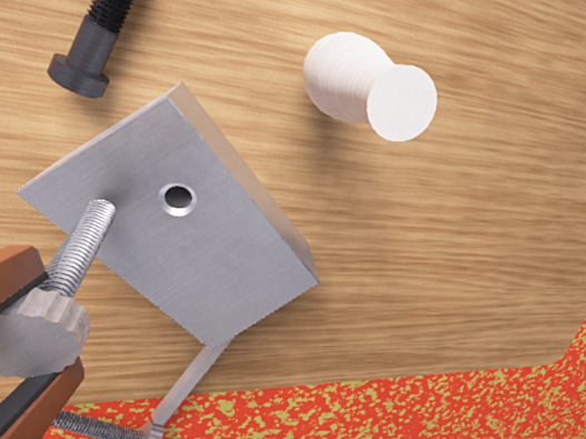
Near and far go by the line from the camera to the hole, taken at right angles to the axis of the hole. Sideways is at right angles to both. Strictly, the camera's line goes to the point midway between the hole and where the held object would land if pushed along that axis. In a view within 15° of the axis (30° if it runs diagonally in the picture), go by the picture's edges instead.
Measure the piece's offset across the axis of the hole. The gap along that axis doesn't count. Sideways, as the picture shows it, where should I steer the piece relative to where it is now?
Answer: Further right
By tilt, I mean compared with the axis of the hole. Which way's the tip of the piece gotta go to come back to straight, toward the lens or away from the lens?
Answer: Away
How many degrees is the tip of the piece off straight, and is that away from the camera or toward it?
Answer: 6°, toward the camera
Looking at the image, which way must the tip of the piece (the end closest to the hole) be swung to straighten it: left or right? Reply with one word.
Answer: right
